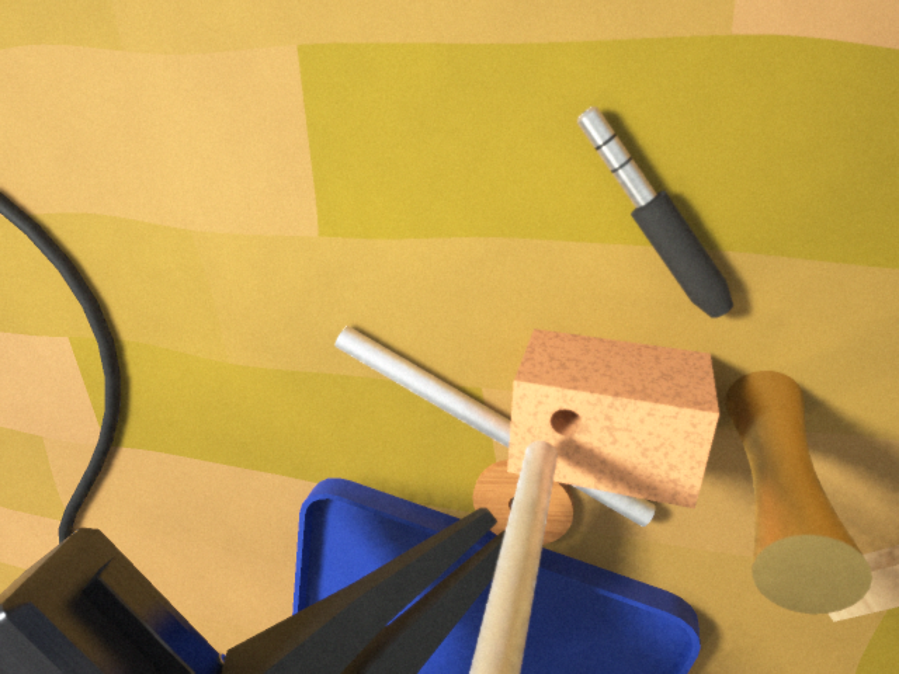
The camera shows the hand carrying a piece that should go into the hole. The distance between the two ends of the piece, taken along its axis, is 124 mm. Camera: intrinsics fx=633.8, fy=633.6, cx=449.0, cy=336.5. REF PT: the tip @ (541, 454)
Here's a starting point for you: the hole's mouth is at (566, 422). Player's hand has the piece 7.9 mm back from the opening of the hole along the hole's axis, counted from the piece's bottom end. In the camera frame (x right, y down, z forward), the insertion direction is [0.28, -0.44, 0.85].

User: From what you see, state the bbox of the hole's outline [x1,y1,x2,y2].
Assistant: [550, 408, 582, 436]
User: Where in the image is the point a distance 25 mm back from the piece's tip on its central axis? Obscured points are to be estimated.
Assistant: (529, 512)
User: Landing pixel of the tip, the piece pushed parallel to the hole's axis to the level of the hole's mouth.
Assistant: (546, 437)
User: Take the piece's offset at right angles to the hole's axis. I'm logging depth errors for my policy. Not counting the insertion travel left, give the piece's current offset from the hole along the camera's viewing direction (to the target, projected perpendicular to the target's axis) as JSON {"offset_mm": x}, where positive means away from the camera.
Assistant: {"offset_mm": 6.8}
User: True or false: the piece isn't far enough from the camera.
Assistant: False
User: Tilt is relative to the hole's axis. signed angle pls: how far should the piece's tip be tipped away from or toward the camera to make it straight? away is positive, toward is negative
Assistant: -3°
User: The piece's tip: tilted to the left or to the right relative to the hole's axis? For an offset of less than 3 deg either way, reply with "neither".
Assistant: neither
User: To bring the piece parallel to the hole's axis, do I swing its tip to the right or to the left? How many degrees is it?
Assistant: 2 deg right
